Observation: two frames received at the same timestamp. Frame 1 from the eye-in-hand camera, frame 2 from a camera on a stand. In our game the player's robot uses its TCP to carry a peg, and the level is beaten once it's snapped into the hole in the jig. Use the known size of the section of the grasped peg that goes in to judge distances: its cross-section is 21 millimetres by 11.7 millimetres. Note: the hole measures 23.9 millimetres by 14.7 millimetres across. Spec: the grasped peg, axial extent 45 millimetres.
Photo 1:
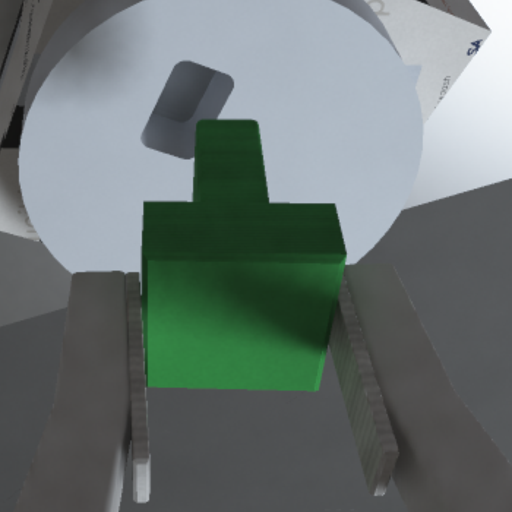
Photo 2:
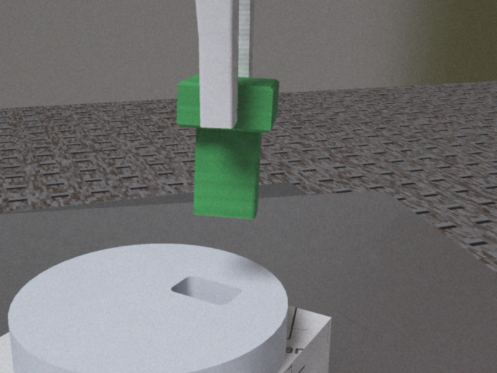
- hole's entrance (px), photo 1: (186, 112)
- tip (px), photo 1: (224, 166)
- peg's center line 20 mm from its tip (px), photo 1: (229, 230)
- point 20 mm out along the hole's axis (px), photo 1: (193, 163)
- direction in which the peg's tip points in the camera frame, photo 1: [0.05, -0.67, 0.74]
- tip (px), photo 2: (225, 212)
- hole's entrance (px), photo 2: (206, 289)
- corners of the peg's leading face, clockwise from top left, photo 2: (198, 205), (258, 209), (254, 219), (192, 214)
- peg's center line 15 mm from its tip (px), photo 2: (227, 169)
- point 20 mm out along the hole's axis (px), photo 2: (206, 239)
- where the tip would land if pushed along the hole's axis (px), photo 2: (225, 297)
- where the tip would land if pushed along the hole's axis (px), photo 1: (208, 81)
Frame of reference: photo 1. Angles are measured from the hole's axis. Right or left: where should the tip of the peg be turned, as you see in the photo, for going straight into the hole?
left
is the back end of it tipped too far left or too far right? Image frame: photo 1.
left
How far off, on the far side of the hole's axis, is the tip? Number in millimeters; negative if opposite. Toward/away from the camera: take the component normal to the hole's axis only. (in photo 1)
-6.7
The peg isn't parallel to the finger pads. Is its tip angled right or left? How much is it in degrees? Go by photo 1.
4° right
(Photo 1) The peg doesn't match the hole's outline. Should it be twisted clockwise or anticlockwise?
clockwise
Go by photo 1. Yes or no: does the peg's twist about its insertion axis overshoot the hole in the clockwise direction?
No
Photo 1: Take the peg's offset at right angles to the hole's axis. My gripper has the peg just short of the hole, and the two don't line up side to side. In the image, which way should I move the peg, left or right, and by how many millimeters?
Left, 5.9 mm
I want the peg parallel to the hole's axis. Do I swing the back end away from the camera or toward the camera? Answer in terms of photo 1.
away
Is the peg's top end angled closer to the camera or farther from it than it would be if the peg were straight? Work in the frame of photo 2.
It's angled farther from the camera.
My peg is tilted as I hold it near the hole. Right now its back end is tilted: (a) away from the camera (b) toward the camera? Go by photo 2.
a
